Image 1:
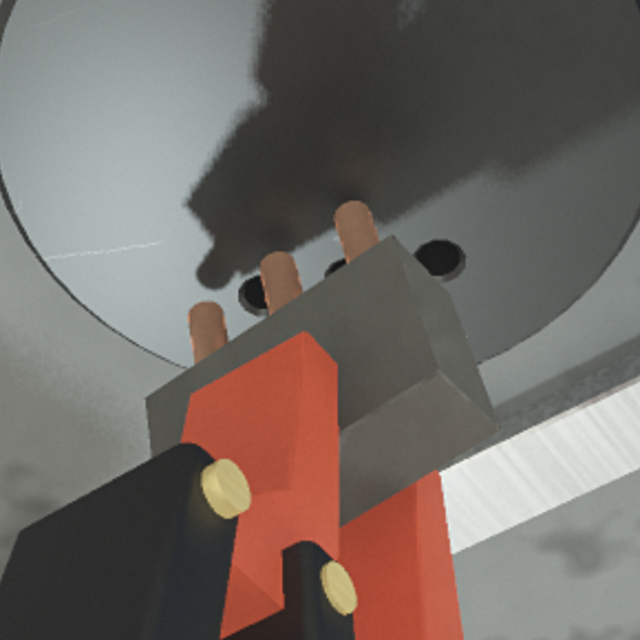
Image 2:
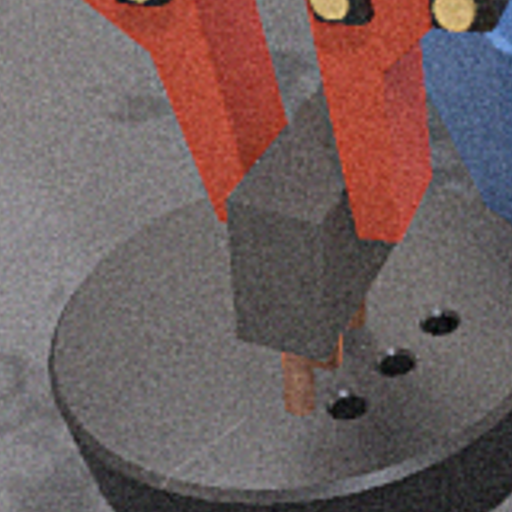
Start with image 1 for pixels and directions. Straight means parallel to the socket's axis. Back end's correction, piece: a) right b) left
b
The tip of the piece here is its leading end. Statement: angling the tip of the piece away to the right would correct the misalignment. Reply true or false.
true
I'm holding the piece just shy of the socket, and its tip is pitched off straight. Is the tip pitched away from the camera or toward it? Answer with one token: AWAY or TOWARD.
TOWARD
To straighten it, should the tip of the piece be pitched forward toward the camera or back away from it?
The tip should be pitched back away from the camera.
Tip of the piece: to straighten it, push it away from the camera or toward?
Away
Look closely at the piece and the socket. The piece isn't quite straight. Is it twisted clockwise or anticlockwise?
anticlockwise
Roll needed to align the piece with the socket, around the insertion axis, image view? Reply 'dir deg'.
cw 22
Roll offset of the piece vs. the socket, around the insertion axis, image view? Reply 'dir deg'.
ccw 22
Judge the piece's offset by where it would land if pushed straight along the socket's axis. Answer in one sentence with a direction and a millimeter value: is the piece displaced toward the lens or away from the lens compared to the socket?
It is displaced 4.4 mm toward the lens.
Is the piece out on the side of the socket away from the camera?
No
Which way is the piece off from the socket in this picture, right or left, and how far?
Left, 9.7 mm
